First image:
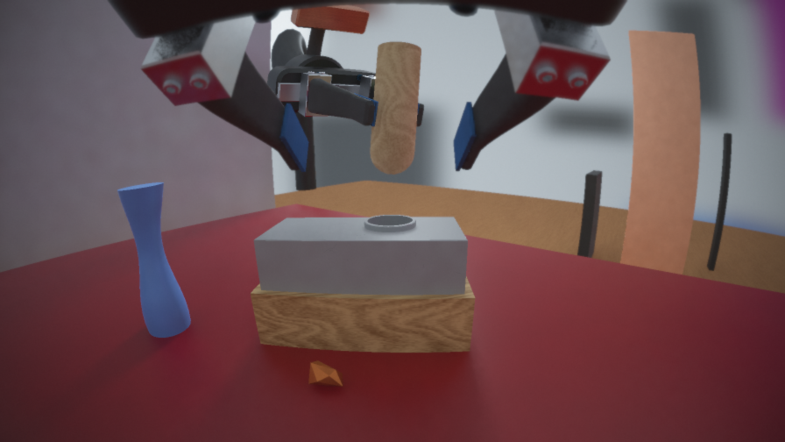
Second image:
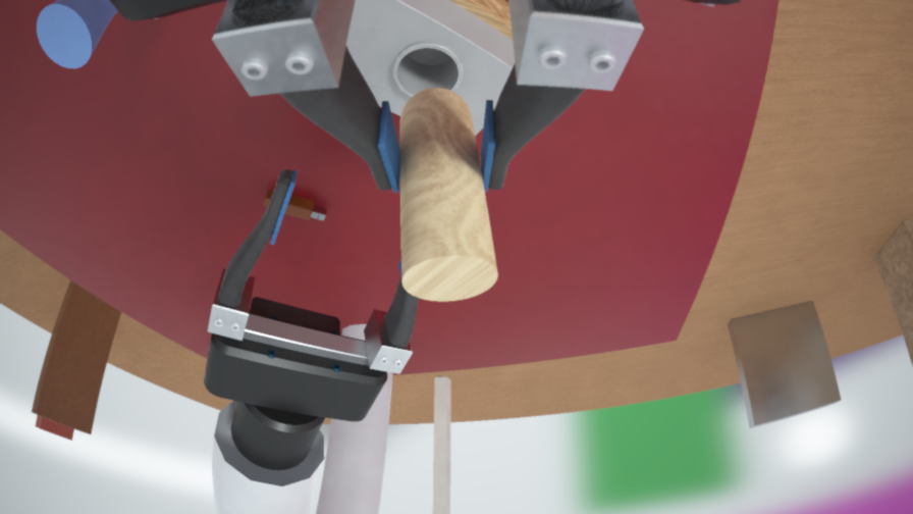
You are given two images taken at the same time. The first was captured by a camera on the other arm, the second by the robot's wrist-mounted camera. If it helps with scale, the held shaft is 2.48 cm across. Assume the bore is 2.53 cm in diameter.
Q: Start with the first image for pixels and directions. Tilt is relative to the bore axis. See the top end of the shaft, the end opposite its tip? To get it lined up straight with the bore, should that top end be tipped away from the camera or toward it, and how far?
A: Toward the camera, 2 degrees.

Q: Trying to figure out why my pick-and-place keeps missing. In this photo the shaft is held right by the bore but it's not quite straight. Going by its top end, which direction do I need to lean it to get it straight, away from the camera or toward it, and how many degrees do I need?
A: Toward the camera, 2°

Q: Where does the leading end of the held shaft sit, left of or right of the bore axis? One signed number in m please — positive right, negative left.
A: 0.001

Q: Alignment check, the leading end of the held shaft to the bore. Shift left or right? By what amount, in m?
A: 0.001 m left

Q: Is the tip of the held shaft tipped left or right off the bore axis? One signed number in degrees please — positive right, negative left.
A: -5

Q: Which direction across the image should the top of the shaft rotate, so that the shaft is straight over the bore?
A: Left

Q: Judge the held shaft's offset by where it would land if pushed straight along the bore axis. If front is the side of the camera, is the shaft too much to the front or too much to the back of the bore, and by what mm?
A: Too much to the back, 6 mm.

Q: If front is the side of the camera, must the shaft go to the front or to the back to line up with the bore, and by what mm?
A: To the front, 6 mm.

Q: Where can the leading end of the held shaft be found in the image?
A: (390, 173)

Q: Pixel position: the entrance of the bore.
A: (390, 220)

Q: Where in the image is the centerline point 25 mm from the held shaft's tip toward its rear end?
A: (393, 129)

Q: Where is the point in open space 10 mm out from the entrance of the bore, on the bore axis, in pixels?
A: (389, 202)

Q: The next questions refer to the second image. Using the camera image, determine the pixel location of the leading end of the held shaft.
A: (434, 101)

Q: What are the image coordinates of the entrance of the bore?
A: (427, 73)

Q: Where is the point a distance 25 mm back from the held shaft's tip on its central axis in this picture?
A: (438, 149)

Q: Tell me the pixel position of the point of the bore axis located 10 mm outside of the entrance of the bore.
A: (426, 87)

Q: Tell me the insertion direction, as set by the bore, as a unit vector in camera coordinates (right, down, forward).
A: [0.00, -0.85, 0.53]

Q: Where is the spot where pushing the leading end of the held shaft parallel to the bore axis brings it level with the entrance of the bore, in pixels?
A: (436, 64)

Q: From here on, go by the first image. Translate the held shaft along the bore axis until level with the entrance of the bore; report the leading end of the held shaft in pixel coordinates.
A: (391, 217)
